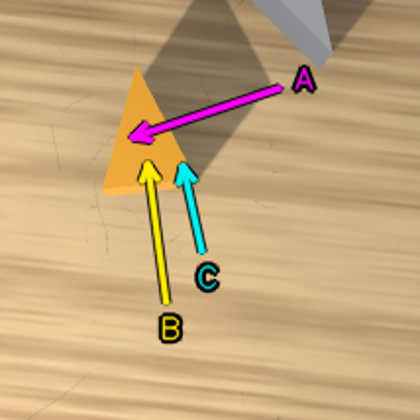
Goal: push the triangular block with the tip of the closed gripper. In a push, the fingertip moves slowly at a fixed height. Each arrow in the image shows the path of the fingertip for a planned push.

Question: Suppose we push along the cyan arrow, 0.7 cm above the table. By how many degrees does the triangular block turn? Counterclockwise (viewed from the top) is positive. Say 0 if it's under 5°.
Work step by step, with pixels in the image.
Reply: The push goes from (201, 251) to (183, 166).
In the image, it goes mostly up.
The center of mass is at (145, 150).
The push's line passes right of the center of mass.
Pushing up, right of the center of mass, turns it counterclockwise.
Answer: 39
